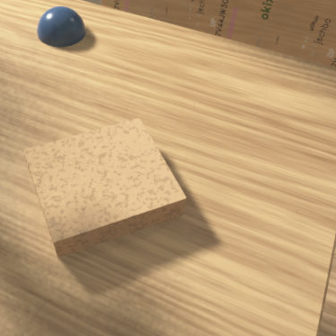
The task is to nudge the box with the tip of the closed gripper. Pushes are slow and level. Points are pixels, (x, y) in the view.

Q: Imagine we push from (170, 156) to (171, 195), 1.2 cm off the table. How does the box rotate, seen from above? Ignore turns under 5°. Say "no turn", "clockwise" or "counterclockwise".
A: clockwise
